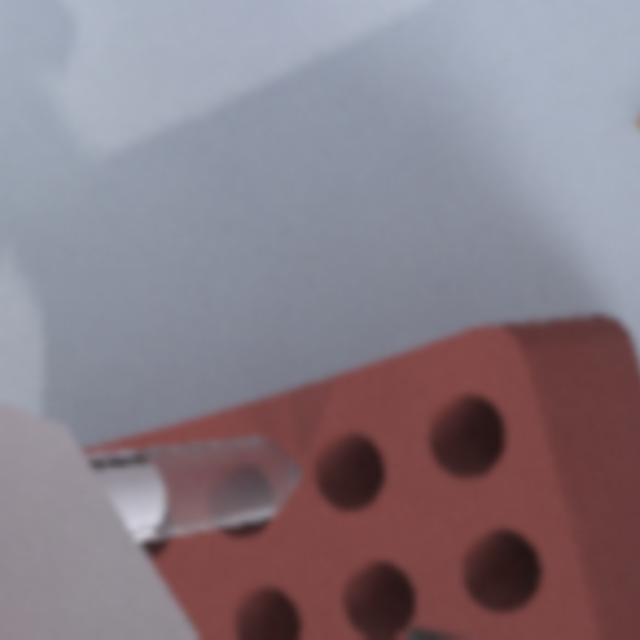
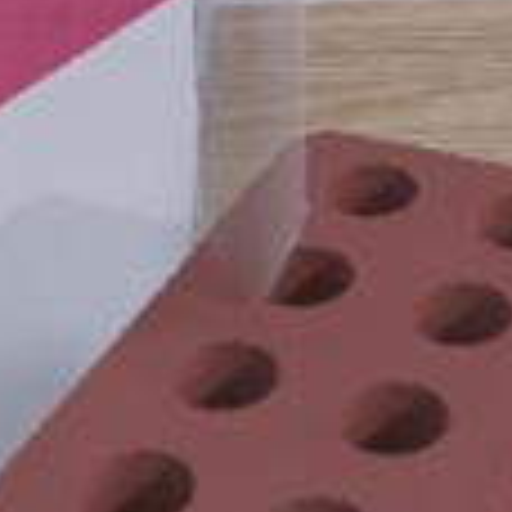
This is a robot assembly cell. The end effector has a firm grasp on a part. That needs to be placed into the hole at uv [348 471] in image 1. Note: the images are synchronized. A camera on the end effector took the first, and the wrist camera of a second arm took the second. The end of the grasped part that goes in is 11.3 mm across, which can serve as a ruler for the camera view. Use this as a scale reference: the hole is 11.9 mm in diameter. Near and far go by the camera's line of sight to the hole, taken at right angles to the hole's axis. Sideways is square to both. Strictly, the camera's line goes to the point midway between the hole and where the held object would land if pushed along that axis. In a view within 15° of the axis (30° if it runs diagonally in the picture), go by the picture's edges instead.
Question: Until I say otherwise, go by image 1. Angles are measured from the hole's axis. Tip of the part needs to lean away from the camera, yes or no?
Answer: No
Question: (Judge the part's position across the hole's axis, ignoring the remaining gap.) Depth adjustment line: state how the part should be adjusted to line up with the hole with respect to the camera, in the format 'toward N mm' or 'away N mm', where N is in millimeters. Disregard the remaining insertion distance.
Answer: toward 7.7 mm
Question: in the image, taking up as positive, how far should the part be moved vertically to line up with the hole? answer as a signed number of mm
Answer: -1.4 mm
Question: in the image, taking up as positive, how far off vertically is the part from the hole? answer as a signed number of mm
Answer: +1.4 mm
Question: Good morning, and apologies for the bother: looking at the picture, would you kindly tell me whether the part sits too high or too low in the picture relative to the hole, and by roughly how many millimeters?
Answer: Too high, by 1.4 mm
